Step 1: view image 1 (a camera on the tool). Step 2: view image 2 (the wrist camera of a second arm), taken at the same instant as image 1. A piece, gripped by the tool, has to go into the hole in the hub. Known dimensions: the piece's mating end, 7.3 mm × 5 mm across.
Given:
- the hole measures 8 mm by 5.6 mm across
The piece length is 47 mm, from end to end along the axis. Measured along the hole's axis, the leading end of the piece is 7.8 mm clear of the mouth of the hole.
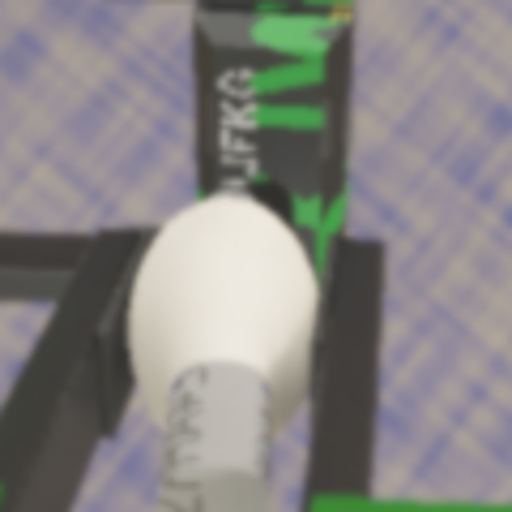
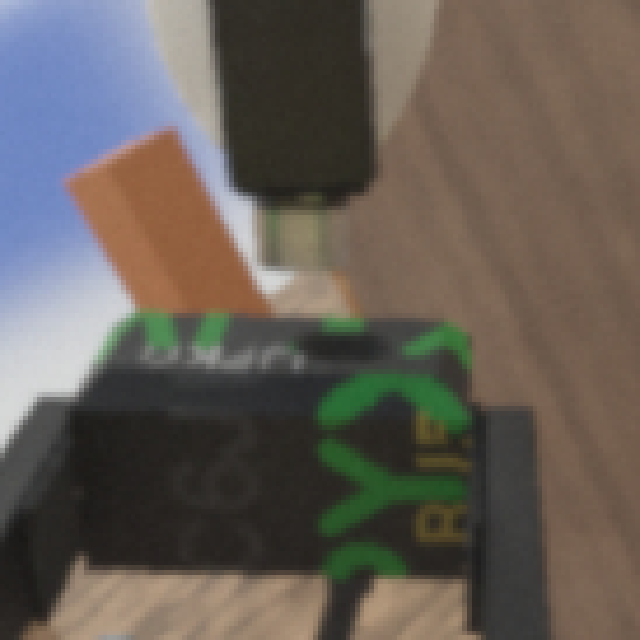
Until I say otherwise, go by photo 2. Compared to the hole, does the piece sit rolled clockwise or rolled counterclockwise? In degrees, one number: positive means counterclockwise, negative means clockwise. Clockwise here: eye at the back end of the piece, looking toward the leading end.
1
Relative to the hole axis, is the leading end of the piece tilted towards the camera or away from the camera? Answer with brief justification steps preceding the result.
If it were straight, the piece would be seen about 69° from end-on
It's seen about 75° from end-on
Its back end leans 75 - 69 = 6° away from the camera, so its leading end points towards the camera
=> towards
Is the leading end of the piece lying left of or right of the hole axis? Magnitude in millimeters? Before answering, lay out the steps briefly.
Leading end at (303, 263), hole at (346, 344)
Gap along the axis ≈ 7.8 mm
Pushed straight in, it lands at (305, 357)
Its miss has a component of 40.9 px left
Scale that way ≈ 12.68 px/mm
Offset = 40.9 / 12.68 = 3.2 mm
=> left, 3.2 mm
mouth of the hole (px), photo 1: (266, 214)
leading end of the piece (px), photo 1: (232, 222)
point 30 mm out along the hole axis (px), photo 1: (229, 373)
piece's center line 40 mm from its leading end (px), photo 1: (218, 463)
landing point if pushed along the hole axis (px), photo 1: (241, 187)
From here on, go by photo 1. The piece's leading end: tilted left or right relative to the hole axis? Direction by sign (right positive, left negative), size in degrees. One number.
-5
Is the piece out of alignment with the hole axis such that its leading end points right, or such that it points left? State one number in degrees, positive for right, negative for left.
-5
